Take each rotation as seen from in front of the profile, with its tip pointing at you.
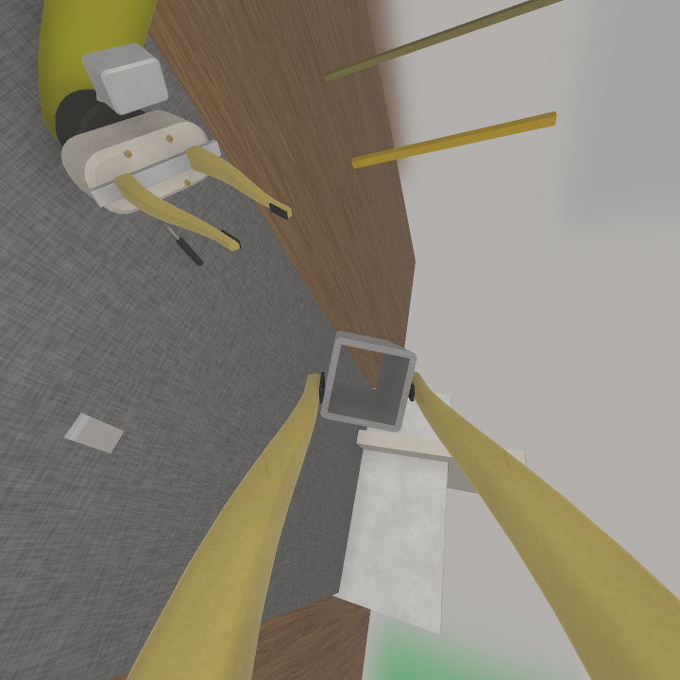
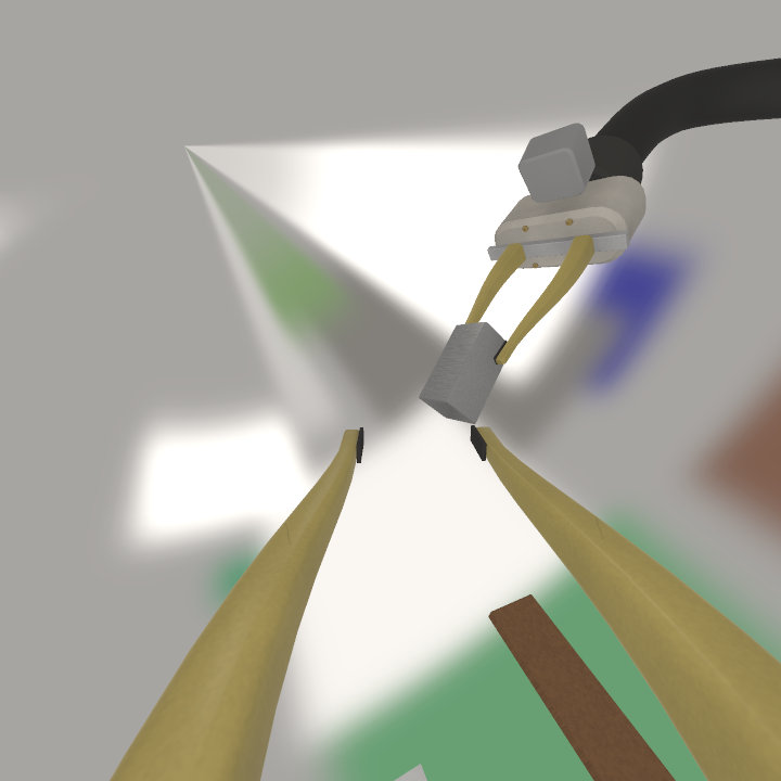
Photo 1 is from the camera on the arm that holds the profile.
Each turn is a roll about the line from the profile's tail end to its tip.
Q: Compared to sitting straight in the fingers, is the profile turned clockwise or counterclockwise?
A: Counterclockwise
